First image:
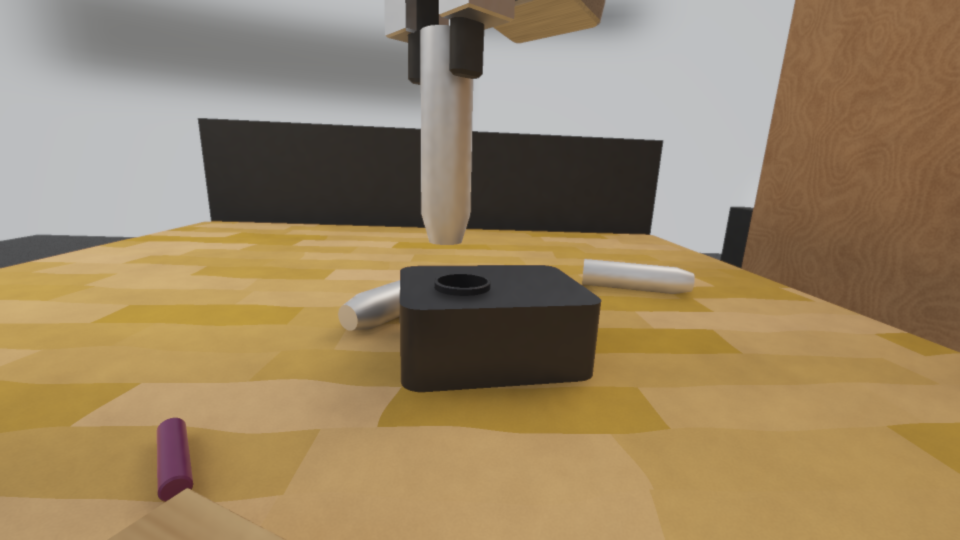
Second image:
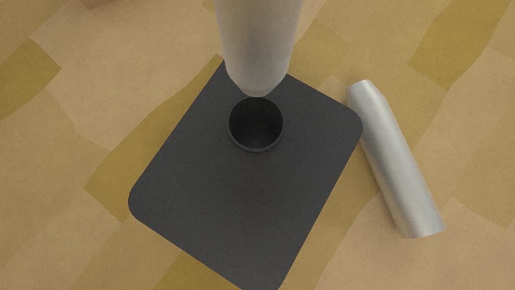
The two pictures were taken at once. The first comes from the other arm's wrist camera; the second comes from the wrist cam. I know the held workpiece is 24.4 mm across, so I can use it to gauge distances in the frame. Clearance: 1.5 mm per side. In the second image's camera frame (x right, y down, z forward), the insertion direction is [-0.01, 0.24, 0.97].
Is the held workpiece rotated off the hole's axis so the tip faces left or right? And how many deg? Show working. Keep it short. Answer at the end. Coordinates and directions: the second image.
Tip at (256, 79)
30 mm back along its center line: (257, 36)
If it were straight, that would be at (257, 37)
The difference has a component of 0.1 px right
At about 3.03 px/mm, that's 0.1 / 3.03 = 0.0 mm
Its back end leans asin(0.0 / 30) = 0° that way
So: 0 degrees
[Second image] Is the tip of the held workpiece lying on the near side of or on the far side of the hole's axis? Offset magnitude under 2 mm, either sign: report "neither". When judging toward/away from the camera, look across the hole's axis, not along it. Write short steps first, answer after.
The second image: tip at (256, 79), hole at (255, 121)
The first image: tip at (445, 241), hole at (462, 280)
Let g be the gap along the axis, d the offset away from the second image's camera, and s the offset to the right in the second image
s ≈ -0.1 mm
In the second image it looks 18.4 mm out along the axis: 0.32 g + 0.95 d = 18.4
In the first image it looks 19.6 mm out along the axis: 0.96 g - 0.17 d + 0.21 s = 19.6
Solving: g = 22.5 mm, d = 11.8 mm
So: Far side
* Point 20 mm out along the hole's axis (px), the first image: (463, 244)
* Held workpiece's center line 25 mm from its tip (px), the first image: (446, 192)
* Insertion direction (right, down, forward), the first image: [-0.04, 0.97, 0.25]
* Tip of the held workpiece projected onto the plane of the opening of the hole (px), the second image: (256, 100)
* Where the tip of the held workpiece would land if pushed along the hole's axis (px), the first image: (445, 284)
